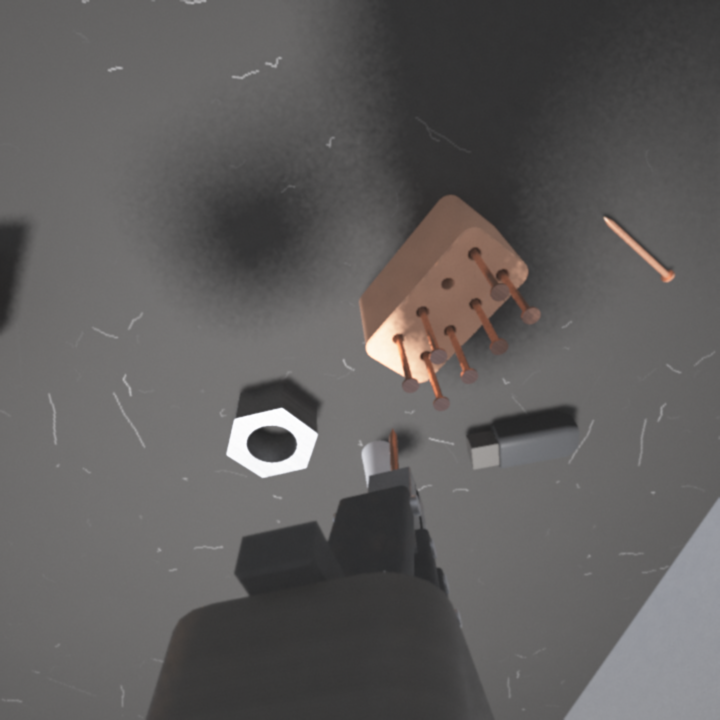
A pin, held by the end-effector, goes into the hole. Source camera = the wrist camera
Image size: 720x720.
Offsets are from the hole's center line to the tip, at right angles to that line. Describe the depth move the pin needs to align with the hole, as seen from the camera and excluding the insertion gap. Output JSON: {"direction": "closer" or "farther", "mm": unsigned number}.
{"direction": "closer", "mm": 24.2}
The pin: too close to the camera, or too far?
Too far
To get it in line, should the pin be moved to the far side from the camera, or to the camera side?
To the camera side, 24.2 mm.
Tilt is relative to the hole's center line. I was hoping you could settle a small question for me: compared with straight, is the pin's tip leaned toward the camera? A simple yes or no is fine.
No
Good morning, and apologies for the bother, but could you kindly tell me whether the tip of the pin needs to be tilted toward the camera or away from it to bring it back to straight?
Toward
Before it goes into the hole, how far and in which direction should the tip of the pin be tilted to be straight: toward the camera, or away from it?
2.7° toward the camera
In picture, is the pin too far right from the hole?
No
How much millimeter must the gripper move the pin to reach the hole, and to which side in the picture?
32.9 mm to the right
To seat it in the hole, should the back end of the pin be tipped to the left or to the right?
right
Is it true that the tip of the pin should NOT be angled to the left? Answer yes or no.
no
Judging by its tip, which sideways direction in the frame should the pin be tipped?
Left
